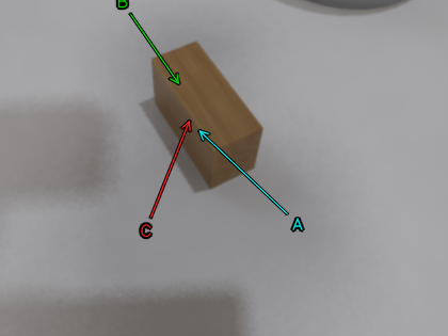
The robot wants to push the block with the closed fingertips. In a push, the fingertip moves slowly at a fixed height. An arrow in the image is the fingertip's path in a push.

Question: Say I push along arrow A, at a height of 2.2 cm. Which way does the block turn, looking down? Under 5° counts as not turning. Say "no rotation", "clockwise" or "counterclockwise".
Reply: clockwise
